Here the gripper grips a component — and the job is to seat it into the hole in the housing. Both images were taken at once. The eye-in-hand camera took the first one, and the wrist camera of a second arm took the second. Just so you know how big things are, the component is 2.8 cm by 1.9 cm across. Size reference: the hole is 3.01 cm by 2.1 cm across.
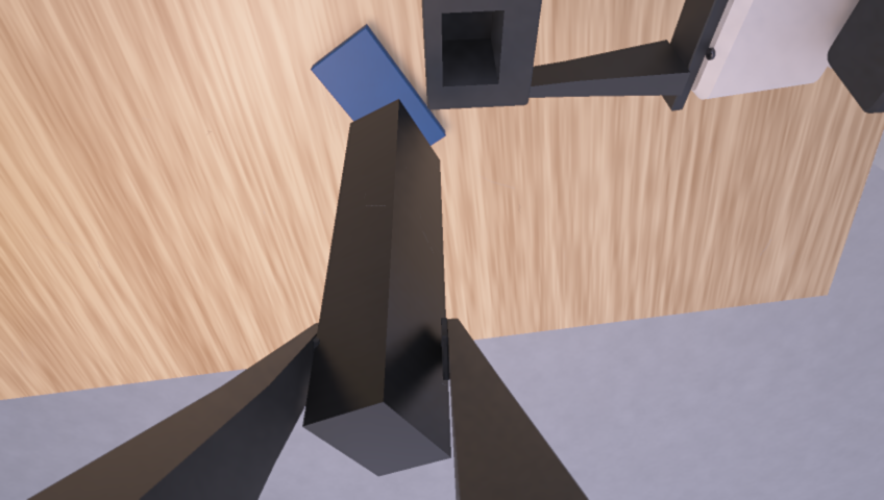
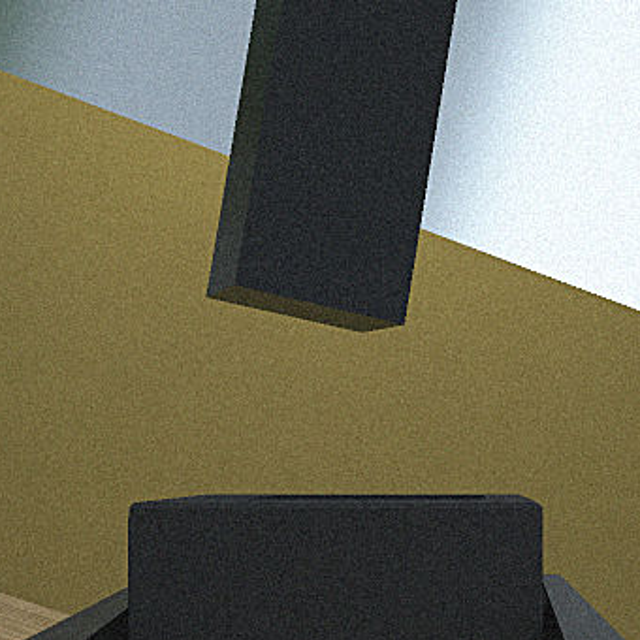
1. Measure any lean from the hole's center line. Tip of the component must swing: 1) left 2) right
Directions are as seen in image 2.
2
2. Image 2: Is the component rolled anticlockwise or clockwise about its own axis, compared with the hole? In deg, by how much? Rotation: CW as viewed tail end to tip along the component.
anticlockwise, 27°
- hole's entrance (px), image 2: (374, 496)
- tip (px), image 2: (303, 311)
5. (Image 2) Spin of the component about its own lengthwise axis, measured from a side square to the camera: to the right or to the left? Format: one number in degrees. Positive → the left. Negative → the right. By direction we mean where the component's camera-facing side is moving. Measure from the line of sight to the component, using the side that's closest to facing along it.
-17
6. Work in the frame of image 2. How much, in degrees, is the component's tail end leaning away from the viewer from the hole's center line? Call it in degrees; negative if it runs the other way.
0
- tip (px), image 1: (396, 142)
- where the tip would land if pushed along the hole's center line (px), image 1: (396, 86)
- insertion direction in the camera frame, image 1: [-0.05, -0.81, 0.58]
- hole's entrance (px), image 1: (471, 50)
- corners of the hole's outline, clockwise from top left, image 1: (441, 13), (504, 10), (498, 84), (442, 86)
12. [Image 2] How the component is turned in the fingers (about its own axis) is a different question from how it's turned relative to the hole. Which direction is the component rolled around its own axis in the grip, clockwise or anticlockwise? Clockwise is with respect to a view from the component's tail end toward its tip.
anticlockwise
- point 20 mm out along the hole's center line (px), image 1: (476, 87)
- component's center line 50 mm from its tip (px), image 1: (391, 245)
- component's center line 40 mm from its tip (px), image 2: (343, 72)
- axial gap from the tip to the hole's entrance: 29.5 mm
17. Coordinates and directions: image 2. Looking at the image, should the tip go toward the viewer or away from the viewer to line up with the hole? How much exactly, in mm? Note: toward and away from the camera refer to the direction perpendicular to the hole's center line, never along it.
toward, 29.4 mm
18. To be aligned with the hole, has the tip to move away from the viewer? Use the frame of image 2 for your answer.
no
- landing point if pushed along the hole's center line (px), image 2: (303, 491)
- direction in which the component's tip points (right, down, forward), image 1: [-0.03, -0.71, 0.70]
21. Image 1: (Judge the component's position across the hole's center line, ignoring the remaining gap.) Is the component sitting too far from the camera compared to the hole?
Yes
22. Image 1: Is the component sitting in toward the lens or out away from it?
out
